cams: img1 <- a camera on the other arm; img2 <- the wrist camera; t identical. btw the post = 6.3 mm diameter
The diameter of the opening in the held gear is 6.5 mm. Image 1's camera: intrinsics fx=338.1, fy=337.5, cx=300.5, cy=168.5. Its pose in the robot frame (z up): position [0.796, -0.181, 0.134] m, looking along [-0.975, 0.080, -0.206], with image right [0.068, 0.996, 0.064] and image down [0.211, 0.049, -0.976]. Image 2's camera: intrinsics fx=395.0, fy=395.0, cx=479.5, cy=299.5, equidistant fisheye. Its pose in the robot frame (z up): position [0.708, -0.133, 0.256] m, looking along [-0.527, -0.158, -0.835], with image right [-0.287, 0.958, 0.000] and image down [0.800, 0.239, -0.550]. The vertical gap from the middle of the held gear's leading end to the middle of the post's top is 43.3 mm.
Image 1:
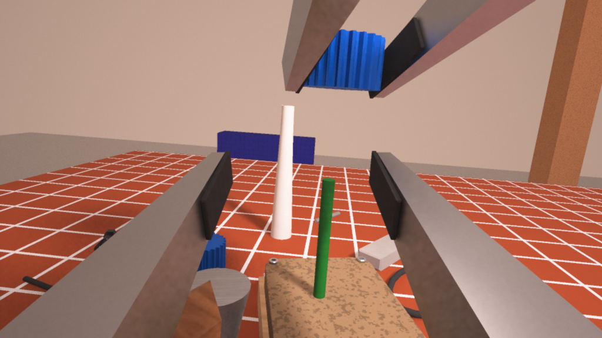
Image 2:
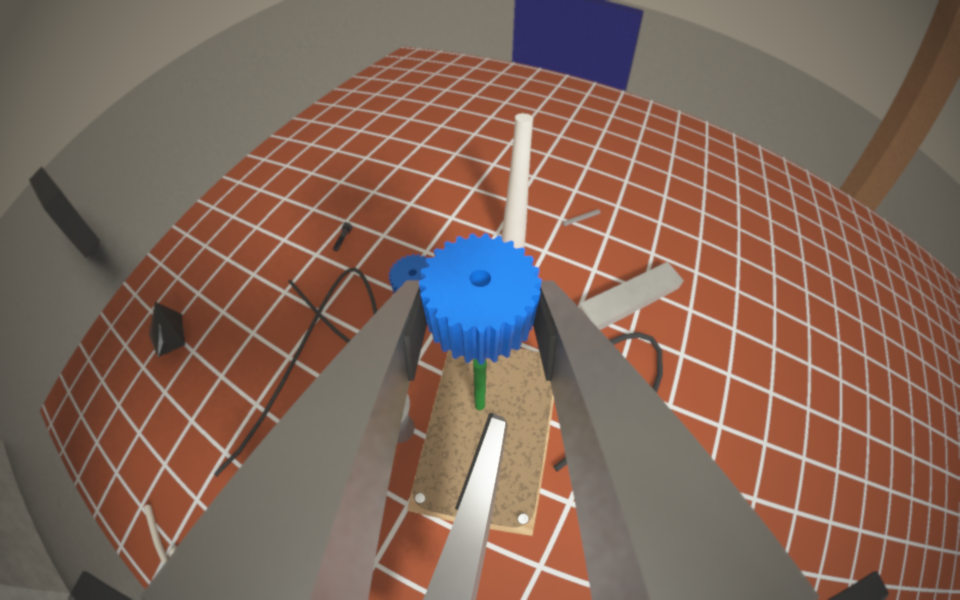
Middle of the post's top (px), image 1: [328, 179]
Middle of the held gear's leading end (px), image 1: [338, 88]
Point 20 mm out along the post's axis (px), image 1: [332, 138]
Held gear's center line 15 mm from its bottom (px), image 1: [341, 53]
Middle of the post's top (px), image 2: [479, 362]
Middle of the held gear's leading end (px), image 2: [480, 315]
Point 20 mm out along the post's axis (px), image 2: [479, 341]
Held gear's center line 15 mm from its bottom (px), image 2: [480, 290]
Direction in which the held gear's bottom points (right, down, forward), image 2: [0.00, 0.55, 0.84]
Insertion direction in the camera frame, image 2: [0.00, 0.55, 0.84]
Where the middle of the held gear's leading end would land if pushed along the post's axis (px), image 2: [480, 366]
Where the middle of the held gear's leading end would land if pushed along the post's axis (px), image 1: [330, 180]
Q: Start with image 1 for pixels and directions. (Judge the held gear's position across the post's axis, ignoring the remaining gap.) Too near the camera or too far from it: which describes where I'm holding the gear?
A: Too near the camera.
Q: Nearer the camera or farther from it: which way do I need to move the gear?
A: Farther from it.
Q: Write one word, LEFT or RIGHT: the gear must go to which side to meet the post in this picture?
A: LEFT
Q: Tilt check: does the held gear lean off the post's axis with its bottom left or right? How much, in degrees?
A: 0°
